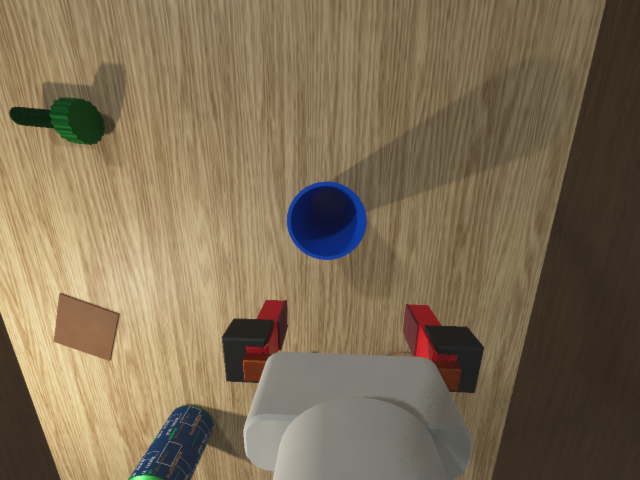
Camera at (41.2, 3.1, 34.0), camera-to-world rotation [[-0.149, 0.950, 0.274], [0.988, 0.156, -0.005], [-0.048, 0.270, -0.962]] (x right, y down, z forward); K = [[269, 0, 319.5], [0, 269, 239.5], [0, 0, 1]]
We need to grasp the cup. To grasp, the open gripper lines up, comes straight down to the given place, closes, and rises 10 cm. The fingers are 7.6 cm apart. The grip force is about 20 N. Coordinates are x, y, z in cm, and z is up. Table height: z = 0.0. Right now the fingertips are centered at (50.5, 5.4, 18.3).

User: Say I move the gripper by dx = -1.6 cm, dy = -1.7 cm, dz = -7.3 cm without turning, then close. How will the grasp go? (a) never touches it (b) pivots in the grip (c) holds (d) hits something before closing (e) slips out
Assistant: a

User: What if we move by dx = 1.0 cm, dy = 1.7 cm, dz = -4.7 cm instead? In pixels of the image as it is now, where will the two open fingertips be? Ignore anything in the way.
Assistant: (315, 297) and (407, 300)

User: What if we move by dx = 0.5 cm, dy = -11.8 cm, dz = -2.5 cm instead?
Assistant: (138, 278) and (237, 281)

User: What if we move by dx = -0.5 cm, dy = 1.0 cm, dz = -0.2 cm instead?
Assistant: (303, 307) and (420, 311)

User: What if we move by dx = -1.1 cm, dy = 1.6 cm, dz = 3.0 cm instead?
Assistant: (310, 330) and (453, 335)
